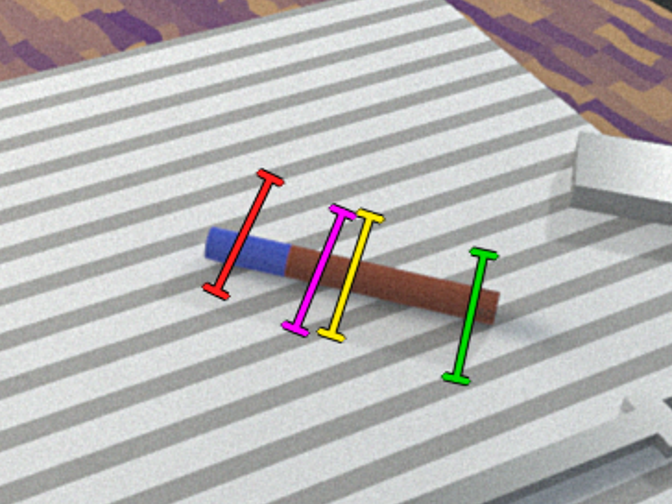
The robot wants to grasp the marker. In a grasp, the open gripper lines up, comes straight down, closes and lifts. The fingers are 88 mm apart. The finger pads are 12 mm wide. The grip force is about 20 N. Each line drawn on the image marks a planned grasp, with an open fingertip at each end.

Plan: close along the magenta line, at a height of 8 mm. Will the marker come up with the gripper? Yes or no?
Yes
